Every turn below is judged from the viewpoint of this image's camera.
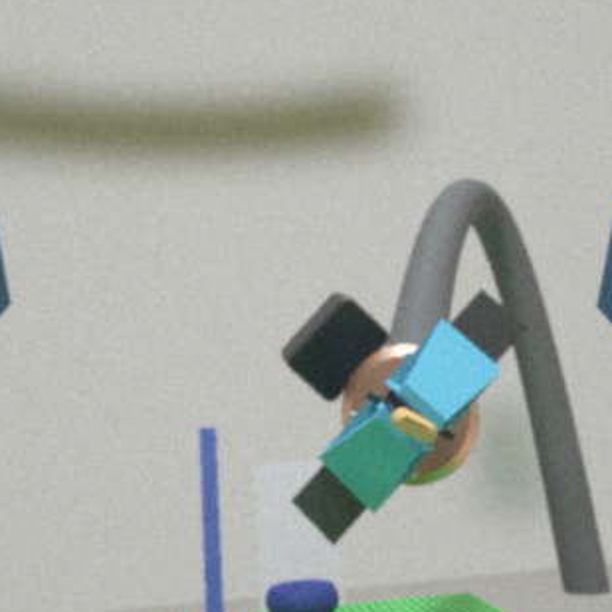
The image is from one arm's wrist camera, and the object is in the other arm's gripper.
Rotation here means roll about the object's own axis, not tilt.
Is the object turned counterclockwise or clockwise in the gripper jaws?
Counterclockwise

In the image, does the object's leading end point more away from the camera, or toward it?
Toward

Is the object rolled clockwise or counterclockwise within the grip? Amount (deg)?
17 degrees counterclockwise
